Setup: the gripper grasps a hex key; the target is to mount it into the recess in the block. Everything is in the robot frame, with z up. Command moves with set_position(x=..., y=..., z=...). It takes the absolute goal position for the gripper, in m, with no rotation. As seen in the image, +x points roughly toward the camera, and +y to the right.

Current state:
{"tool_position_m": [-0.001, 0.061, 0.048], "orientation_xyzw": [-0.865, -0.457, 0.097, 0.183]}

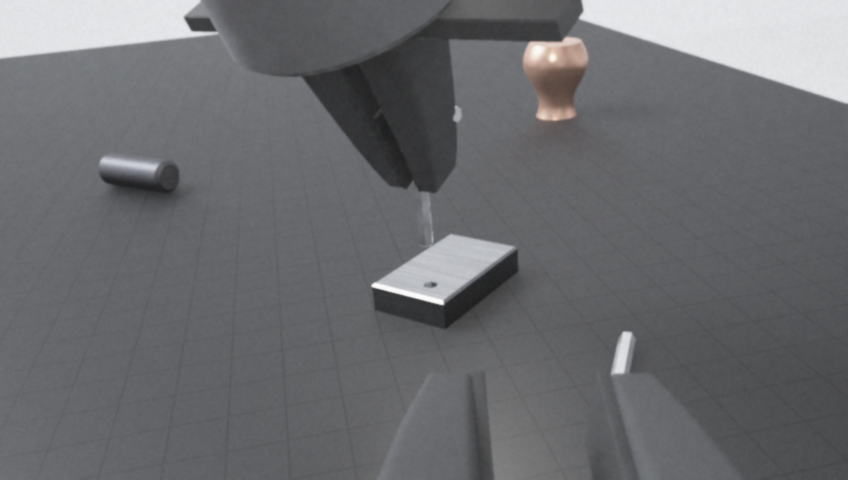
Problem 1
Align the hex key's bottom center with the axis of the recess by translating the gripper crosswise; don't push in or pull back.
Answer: set_position(x=-0.001, y=0.061, z=0.048)
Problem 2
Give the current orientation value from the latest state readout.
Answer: [-0.865, -0.457, 0.097, 0.183]
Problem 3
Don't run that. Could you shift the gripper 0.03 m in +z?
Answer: set_position(x=-0.001, y=0.061, z=0.078)
